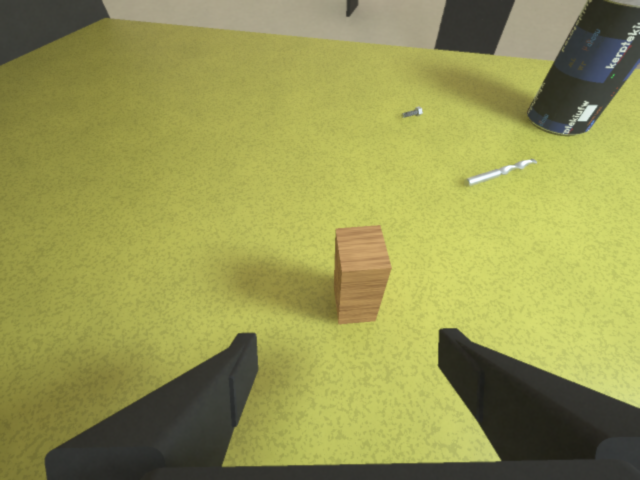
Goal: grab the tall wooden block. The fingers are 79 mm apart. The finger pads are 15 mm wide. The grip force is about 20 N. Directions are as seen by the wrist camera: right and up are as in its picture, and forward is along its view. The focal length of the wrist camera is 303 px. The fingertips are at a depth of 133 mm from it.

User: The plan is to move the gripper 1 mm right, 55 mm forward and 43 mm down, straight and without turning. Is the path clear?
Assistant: No.
